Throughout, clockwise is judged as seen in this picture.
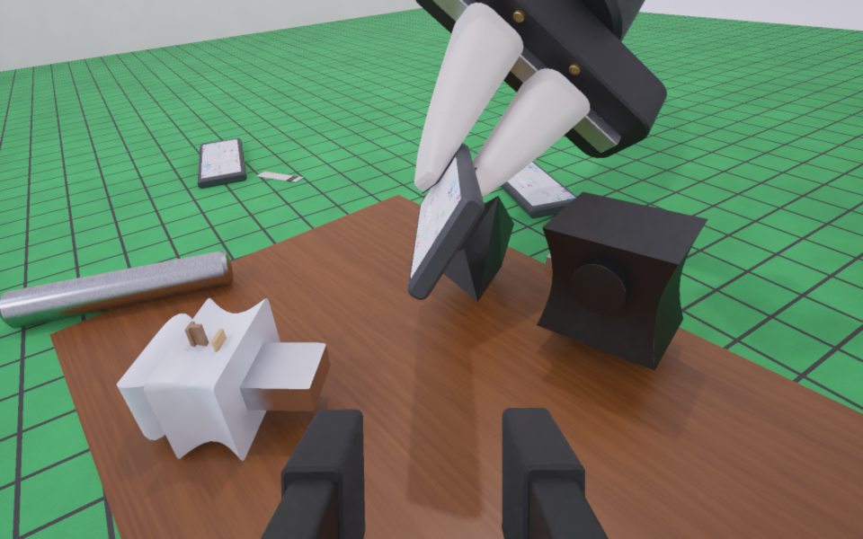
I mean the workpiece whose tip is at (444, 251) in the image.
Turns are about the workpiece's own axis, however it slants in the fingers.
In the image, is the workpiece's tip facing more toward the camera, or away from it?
Toward

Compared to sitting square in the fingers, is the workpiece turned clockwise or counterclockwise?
Counterclockwise

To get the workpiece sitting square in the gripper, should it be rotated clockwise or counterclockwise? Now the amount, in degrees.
9 degrees clockwise
